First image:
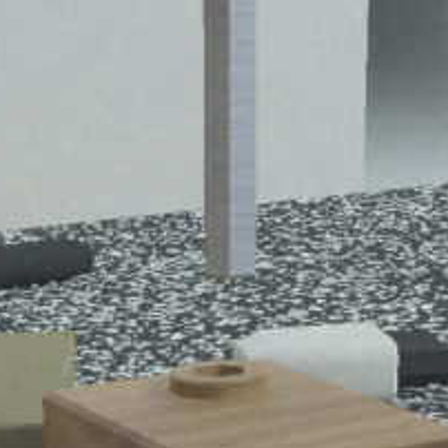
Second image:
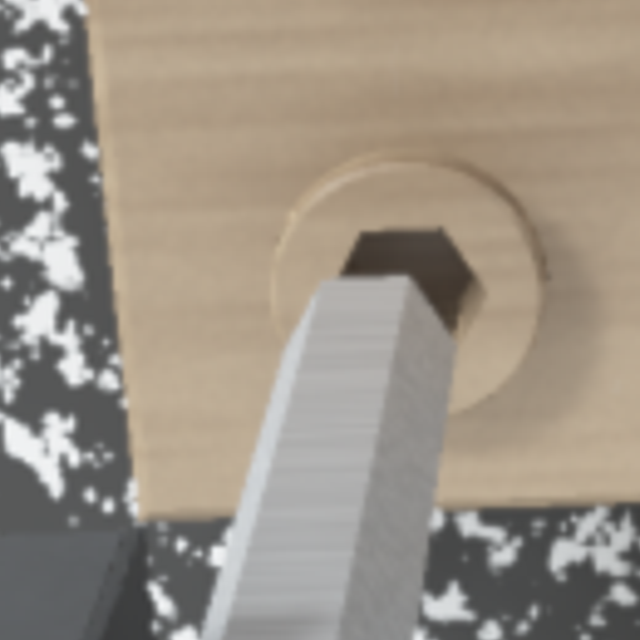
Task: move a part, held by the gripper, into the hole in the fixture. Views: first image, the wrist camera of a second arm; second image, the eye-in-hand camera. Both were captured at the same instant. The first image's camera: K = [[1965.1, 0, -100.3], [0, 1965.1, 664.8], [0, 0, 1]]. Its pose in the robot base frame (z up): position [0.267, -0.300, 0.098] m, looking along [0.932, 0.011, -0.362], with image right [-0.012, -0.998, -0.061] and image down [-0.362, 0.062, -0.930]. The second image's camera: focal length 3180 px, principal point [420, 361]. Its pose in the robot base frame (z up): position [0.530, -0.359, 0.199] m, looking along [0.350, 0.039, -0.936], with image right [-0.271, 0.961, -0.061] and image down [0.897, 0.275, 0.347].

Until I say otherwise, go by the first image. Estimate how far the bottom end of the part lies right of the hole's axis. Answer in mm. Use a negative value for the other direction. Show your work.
Tip at [230, 274], hole at [218, 370]
Gap along the axis ≈ 16.5 mm
Pushed straight in, it lands at [230, 373]
Its miss has a component of 12.0 px right
Scale that way ≈ 6.04 px/mm
Offset = 12.0 / 6.04 = 2.0 mm
=> 2.0
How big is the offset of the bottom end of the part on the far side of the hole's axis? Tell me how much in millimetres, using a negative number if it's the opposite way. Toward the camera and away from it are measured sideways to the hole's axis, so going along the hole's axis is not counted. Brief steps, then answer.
The first image: tip at [230, 274], hole at [218, 370]
The second image: tip at [371, 345], hole at [406, 296]
Let g be the gap along the axis, d the offset away from the first image's camera, and s the offset to the right in the first image
s ≈ 2.0 mm
In the first image it looks 15.5 mm out along the axis: 0.97 g + 0.23 d = 15.5
In the second image it looks 3.0 mm out along the axis: 0.33 g + 0.91 d - 0.24 s = 3.0
Solving: g = 16.5 mm, d = -2.2 mm
=> -2.2
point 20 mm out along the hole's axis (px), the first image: [218, 251]
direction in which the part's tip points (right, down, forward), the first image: [0.06, 0.93, 0.36]
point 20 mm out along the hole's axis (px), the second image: [382, 419]
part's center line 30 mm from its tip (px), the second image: [321, 572]
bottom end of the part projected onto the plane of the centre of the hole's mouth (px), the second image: [392, 249]
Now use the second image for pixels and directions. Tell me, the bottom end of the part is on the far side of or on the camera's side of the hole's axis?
camera's side
